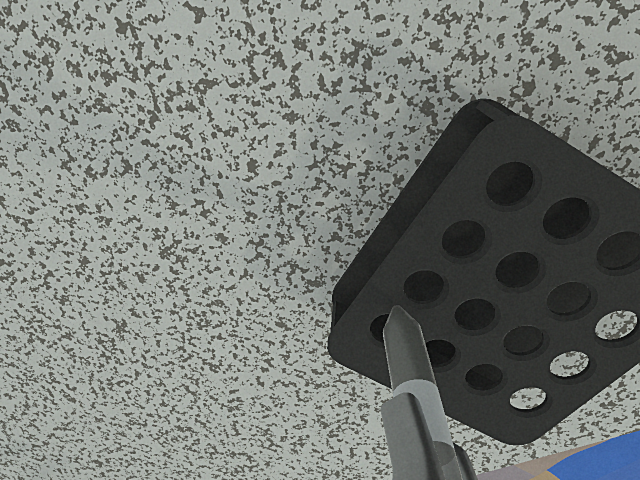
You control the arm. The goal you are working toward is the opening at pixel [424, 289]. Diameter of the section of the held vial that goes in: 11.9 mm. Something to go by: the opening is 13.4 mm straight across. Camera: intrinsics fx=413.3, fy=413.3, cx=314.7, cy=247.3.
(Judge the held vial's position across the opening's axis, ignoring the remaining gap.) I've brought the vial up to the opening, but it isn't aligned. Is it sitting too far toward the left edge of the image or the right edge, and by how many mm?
The left edge, 10.0 mm
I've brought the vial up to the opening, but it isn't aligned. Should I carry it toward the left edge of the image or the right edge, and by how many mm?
The right edge, 10.0 mm
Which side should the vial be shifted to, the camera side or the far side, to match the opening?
The camera side, 3.9 mm.
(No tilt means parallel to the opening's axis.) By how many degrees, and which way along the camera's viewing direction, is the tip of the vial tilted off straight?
7° toward the camera
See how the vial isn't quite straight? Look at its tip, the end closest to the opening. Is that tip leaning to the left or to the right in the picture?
Left
